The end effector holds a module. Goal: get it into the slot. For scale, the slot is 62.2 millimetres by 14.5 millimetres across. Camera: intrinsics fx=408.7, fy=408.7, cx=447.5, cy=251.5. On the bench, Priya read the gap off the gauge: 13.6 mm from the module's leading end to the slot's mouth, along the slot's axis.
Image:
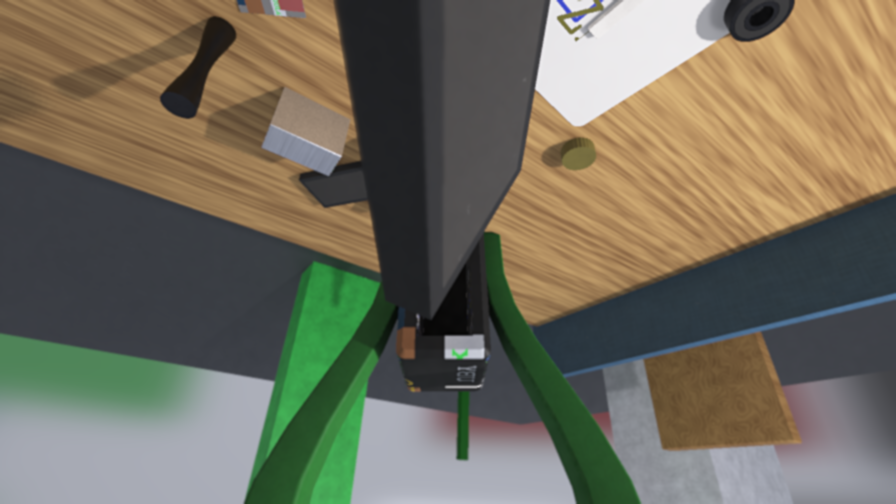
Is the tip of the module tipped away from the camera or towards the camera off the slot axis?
Towards

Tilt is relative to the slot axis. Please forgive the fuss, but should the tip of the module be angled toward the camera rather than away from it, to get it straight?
No

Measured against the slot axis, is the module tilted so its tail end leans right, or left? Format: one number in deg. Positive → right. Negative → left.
0

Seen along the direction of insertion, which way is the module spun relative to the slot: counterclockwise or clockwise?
It's spun clockwise.

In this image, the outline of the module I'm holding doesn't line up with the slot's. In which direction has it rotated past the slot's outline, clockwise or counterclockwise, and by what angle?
Clockwise, 26°.

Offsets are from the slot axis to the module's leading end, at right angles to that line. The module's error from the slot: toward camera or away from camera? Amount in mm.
Toward camera, 6.7 mm.

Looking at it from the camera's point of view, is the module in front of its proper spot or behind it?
front

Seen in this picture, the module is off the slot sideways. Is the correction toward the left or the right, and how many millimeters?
Toward the left, 5.0 mm

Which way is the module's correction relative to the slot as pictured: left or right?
Left
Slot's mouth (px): (445,238)
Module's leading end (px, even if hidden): (463,228)
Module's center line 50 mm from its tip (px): (475,19)
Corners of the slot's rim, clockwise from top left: (424,165), (466,165), (473,335), (416,335)
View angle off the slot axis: 37°
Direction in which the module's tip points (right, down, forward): [-0.01, 0.68, 0.74]
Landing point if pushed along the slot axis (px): (462,257)
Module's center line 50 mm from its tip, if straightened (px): (473,37)
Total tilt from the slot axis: 8°
